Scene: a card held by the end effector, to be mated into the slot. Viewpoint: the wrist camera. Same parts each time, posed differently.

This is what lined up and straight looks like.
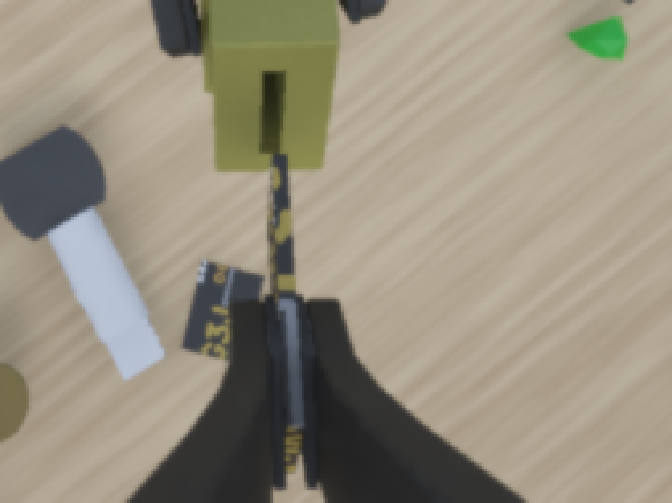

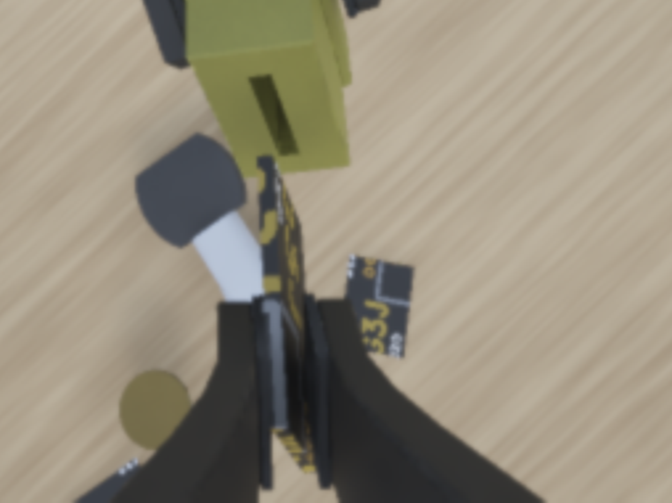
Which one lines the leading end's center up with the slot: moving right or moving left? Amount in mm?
0.0 mm

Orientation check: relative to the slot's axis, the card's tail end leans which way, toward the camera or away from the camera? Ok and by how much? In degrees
0°
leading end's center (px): (280, 191)
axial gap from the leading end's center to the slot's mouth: 10.8 mm

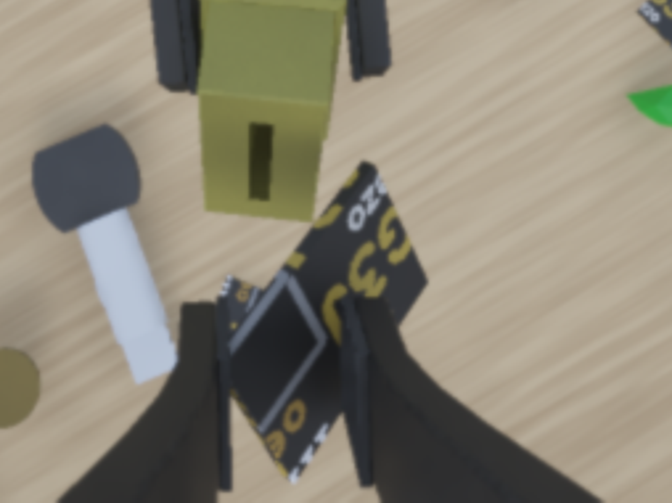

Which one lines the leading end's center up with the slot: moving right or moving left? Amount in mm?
19.0 mm left

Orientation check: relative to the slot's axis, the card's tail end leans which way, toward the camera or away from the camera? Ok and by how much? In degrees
3° toward
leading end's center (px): (397, 221)
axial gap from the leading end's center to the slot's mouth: 6.9 mm

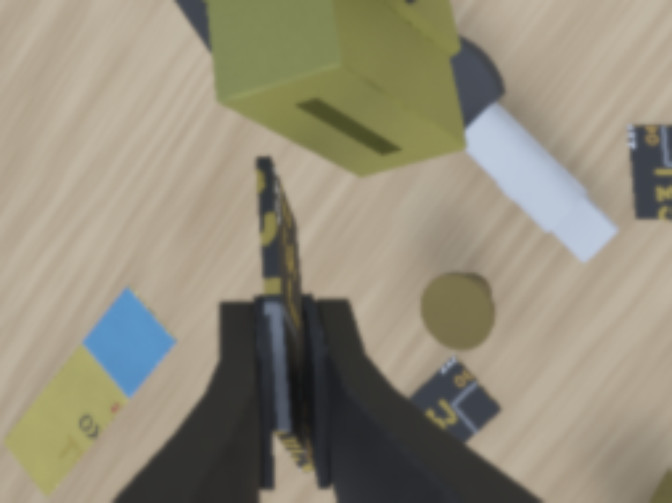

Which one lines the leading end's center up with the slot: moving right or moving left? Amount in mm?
10.8 mm right

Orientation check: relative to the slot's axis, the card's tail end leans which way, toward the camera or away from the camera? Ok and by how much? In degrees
5° toward
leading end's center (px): (276, 191)
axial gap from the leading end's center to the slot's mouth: 3.2 mm

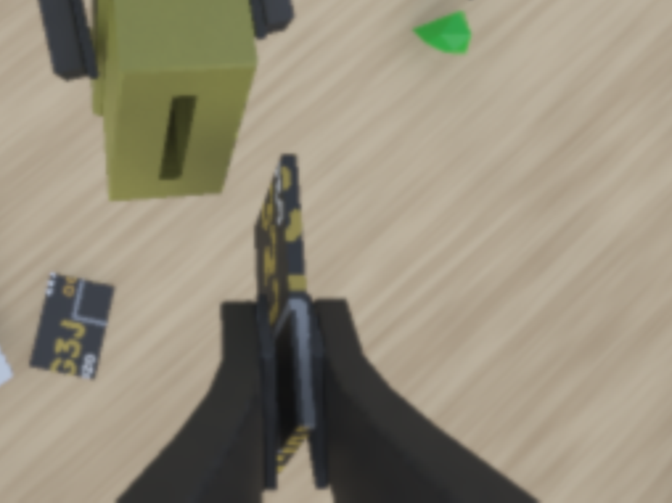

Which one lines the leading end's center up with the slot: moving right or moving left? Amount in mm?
12.0 mm left

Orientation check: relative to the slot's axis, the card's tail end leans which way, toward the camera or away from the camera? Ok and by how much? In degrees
1° toward
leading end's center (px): (274, 191)
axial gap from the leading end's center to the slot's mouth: 5.4 mm

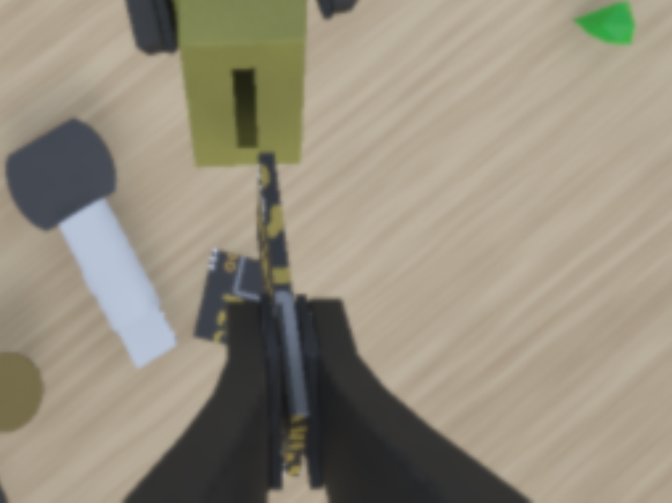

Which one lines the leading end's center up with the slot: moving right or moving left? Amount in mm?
2.2 mm left

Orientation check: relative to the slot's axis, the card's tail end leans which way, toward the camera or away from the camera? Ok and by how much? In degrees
4° toward
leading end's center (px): (264, 194)
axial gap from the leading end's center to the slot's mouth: 12.8 mm

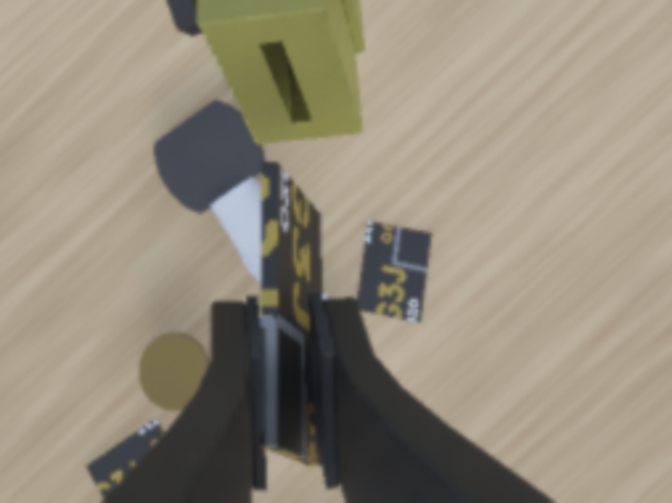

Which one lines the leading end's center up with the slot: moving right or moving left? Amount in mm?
0.0 mm

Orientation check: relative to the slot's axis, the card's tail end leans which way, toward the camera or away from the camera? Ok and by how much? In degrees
5° away
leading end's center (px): (293, 188)
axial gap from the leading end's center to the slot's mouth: 15.1 mm

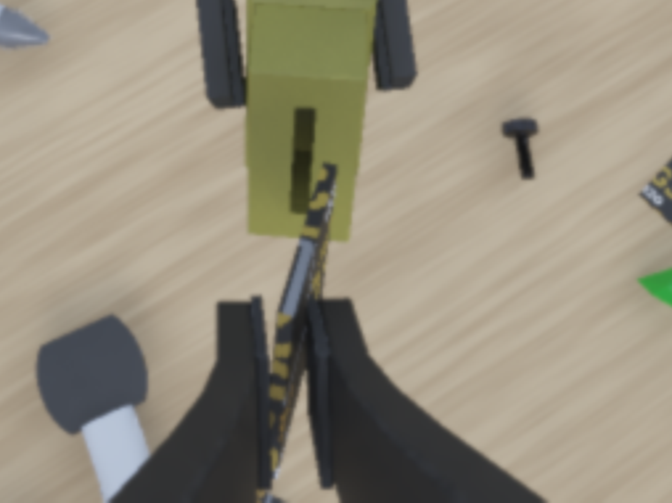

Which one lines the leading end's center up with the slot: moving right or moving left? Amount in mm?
3.4 mm left

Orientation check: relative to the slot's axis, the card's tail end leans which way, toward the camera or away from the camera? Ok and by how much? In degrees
19° toward
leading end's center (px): (322, 236)
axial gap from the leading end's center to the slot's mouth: 13.9 mm
